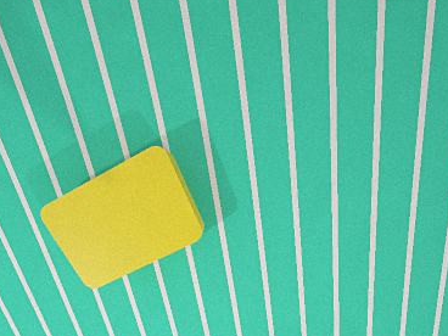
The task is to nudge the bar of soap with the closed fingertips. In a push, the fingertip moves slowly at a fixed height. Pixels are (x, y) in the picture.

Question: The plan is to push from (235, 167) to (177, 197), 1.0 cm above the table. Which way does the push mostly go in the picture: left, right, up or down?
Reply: left

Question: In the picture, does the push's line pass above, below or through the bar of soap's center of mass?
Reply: Through it

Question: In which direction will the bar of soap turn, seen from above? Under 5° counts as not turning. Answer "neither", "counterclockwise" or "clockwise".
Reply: neither
